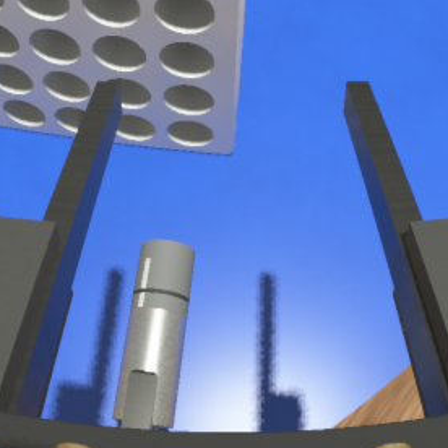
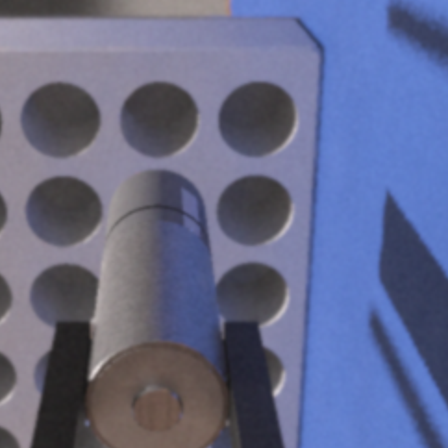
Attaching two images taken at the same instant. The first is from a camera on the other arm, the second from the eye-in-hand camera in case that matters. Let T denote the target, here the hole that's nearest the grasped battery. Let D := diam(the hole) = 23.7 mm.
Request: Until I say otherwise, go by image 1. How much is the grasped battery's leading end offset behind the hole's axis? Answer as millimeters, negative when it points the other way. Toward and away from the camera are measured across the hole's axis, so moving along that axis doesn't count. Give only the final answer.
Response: -2

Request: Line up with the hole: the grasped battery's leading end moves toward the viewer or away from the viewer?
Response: Away

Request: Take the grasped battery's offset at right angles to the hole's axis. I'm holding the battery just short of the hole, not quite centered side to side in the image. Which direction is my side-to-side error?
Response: Rightward.

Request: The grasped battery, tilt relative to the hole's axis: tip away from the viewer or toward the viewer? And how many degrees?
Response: 1° away
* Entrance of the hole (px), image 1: [188, 100]
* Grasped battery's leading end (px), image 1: [168, 249]
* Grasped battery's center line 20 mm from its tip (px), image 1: [161, 296]
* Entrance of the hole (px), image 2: [159, 120]
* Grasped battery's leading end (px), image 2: [157, 213]
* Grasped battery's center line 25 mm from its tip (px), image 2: [157, 265]
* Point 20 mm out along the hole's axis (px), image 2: [160, 141]
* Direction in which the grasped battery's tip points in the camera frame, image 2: [0.00, -0.32, 0.95]
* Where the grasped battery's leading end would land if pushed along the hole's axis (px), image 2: [153, 115]
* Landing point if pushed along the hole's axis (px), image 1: [191, 98]
